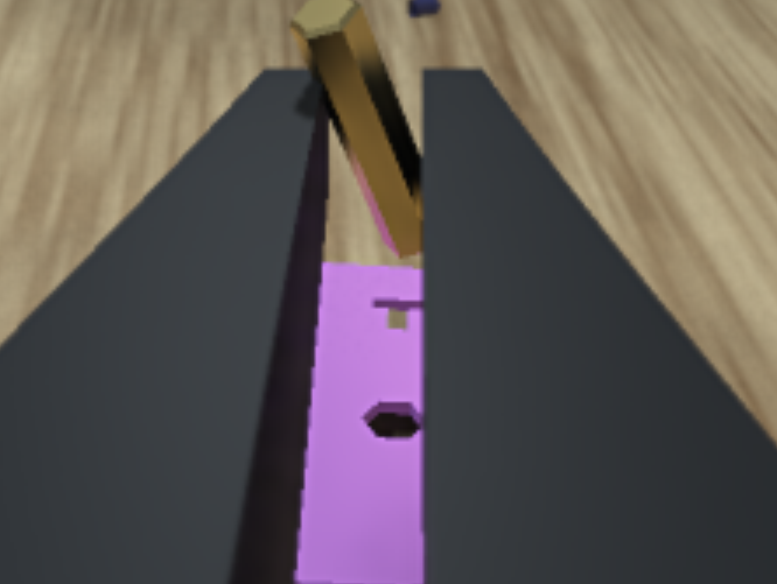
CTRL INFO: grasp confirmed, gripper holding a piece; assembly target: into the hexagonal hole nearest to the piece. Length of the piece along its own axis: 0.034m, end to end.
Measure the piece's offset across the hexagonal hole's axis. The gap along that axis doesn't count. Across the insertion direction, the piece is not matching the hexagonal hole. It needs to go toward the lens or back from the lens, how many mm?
Back from the lens, 8 mm.

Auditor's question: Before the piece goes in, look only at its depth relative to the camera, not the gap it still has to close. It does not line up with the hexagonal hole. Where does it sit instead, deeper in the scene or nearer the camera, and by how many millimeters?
Nearer the camera, 8 mm

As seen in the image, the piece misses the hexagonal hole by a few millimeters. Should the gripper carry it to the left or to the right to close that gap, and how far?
To the left, 1 mm

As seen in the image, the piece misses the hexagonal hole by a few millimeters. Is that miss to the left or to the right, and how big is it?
To the right, 1 mm

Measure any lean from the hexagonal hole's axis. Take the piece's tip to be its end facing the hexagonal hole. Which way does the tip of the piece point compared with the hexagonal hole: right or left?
Right

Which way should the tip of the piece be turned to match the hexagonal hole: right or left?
Left

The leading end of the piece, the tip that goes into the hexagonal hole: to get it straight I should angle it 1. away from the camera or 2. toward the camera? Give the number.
2
